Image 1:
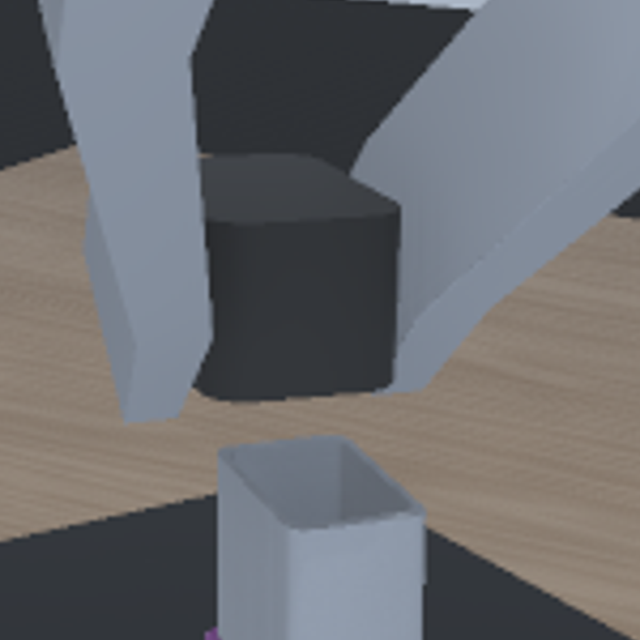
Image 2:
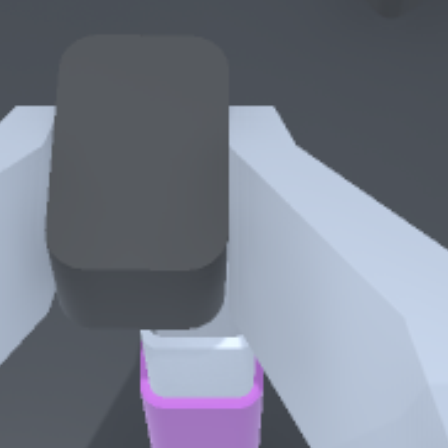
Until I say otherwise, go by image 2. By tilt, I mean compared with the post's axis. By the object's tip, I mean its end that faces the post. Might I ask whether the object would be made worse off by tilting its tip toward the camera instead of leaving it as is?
Yes
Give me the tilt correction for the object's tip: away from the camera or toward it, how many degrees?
Away from the camera, 2°
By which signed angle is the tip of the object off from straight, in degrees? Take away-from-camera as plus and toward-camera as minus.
-2°
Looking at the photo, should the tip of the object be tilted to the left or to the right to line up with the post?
To the right.
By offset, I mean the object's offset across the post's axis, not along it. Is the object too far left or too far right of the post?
left
